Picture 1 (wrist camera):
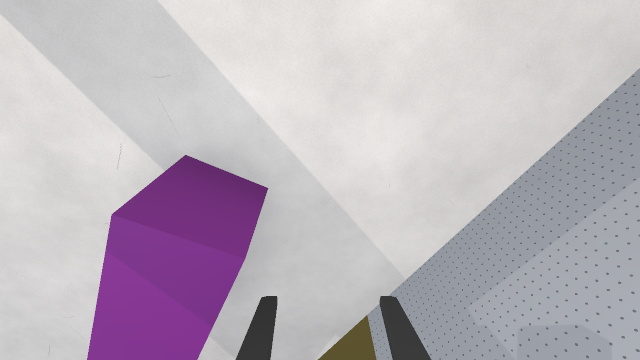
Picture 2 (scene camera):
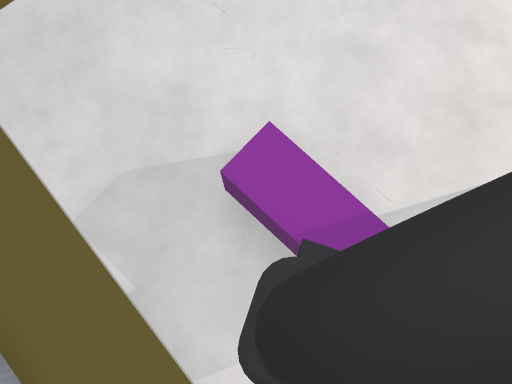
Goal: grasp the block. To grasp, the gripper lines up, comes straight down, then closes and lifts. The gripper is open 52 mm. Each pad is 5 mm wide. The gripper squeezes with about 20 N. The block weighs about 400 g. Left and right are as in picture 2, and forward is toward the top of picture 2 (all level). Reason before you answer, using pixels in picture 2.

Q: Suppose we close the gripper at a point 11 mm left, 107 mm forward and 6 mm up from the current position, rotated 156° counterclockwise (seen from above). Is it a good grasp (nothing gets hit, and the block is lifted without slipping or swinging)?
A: Open fingertips: (247, 200) and (294, 150)
Their height above the table: 69 mm
Way in: clear.
Between the pads: nothing. They close 3 mm short of it.
Answer: No.
